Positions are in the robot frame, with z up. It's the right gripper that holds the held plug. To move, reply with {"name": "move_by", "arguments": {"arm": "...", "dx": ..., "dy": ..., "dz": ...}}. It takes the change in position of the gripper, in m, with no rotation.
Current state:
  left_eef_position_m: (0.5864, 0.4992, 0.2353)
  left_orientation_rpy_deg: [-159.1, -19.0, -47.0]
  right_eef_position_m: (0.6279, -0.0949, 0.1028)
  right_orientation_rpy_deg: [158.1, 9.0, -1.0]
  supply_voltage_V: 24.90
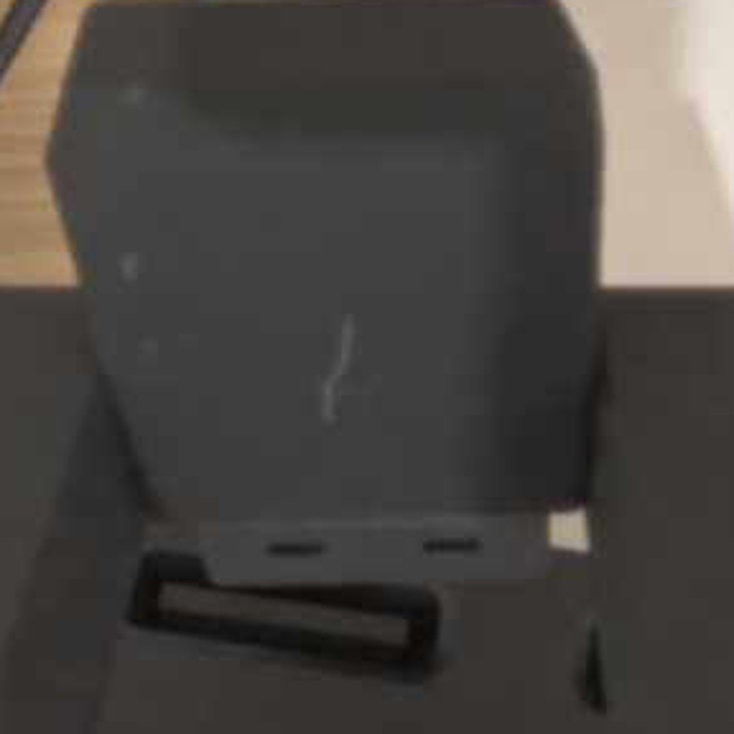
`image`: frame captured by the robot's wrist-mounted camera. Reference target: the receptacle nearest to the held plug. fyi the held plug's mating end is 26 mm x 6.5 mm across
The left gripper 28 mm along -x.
{"name": "move_by", "arguments": {"arm": "left", "dx": -0.0280, "dy": 0.0000, "dz": 0.0000}}
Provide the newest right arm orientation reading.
[158.1, 9.0, -1.0]
